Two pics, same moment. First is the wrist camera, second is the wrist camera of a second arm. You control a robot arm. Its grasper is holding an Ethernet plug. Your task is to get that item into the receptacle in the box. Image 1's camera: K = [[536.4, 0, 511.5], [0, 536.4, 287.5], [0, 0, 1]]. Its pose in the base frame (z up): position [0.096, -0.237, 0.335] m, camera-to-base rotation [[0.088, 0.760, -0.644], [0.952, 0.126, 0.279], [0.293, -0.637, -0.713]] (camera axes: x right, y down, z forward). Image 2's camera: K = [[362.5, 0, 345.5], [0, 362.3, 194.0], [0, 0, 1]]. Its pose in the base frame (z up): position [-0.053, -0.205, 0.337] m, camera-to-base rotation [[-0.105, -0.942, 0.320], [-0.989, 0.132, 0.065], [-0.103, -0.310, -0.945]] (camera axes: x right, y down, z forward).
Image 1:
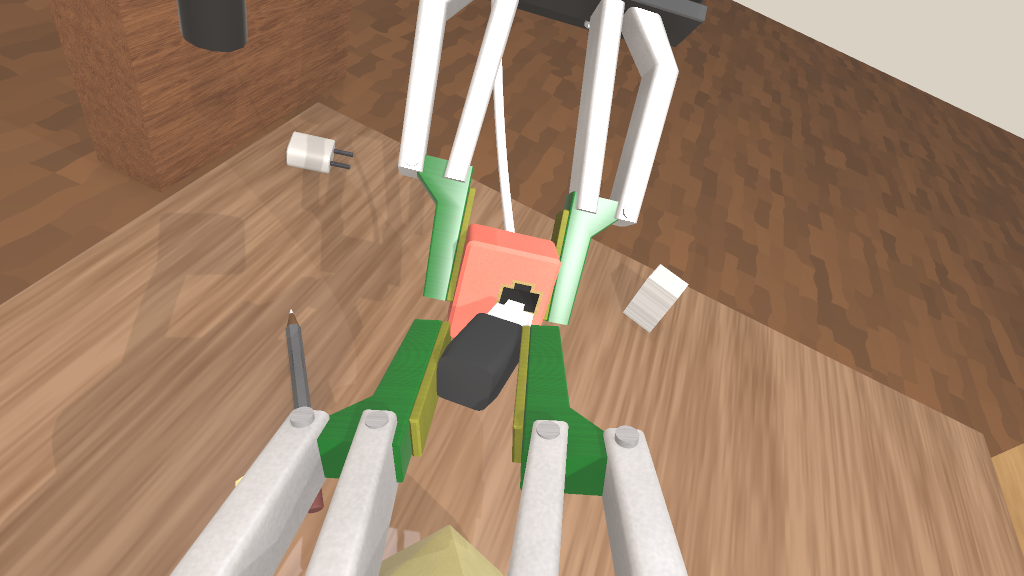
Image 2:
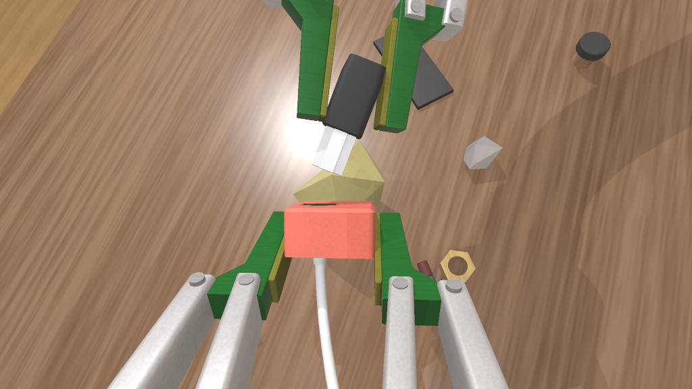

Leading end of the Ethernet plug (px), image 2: [326, 170]
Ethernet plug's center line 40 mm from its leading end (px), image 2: [366, 66]
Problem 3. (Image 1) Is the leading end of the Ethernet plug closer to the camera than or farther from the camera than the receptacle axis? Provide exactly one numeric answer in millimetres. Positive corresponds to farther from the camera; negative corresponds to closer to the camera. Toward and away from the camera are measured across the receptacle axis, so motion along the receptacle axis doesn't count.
-1
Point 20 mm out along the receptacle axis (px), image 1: [523, 332]
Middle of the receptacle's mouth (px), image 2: [319, 204]
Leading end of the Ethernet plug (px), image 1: [513, 317]
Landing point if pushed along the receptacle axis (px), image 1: [511, 297]
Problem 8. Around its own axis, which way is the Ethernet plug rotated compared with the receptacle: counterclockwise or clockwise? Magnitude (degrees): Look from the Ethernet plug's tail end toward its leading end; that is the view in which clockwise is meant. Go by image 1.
Counterclockwise, 4°
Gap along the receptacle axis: 13 mm
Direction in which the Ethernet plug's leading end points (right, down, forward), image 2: [-0.36, 0.93, 0.10]
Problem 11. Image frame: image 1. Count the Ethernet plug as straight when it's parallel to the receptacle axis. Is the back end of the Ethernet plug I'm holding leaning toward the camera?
Yes.
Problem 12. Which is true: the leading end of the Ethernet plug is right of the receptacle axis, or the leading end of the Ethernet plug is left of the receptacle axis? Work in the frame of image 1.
Left
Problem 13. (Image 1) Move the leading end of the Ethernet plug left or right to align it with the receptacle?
Right
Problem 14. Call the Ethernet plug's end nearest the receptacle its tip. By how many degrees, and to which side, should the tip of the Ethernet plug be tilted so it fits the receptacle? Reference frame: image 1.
19° to the left
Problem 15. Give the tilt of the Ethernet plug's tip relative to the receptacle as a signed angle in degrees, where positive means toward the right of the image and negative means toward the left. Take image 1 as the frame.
+19°
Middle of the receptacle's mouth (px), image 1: [518, 300]
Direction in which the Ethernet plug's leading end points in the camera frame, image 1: [0.29, -0.33, 0.90]
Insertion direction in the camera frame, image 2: [0.00, 1.00, 0.06]
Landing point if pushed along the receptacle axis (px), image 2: [326, 204]
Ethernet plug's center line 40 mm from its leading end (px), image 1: [464, 382]
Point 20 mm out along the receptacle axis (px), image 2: [319, 150]
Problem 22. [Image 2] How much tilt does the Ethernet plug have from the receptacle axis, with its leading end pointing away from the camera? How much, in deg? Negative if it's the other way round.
4
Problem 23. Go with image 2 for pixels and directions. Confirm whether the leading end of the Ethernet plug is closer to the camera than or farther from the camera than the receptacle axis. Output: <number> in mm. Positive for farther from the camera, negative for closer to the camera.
-1
